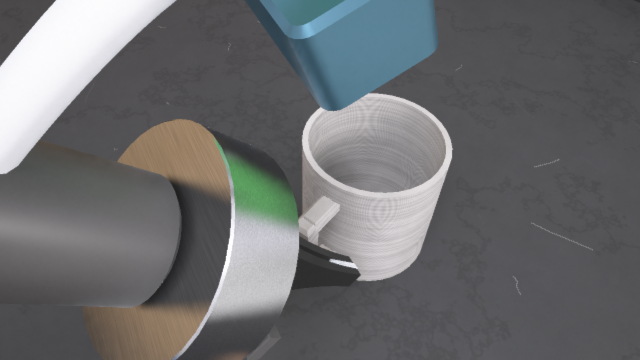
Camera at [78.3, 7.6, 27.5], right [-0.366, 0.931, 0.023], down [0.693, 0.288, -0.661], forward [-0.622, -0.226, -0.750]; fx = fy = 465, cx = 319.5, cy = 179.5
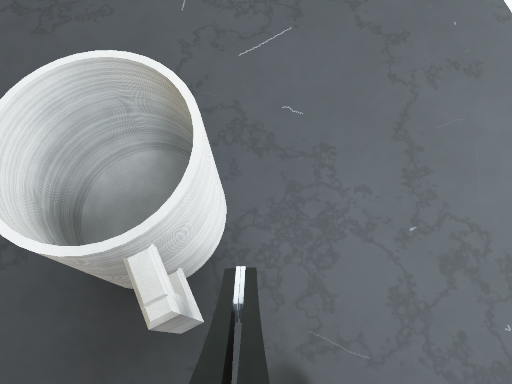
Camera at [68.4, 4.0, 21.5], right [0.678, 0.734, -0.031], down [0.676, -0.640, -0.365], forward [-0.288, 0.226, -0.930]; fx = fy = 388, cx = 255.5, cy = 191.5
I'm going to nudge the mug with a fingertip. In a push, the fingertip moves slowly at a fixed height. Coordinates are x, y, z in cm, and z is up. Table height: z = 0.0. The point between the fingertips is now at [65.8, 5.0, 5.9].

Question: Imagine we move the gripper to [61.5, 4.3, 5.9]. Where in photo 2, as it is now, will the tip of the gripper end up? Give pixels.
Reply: [161, 212]

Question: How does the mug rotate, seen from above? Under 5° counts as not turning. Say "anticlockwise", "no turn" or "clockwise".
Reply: no turn

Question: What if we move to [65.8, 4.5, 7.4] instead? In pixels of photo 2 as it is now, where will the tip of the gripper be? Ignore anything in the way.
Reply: [230, 277]

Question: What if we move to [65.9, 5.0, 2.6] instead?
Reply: [248, 289]

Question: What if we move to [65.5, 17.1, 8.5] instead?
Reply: [454, 56]

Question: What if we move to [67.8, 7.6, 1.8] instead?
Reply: [312, 283]
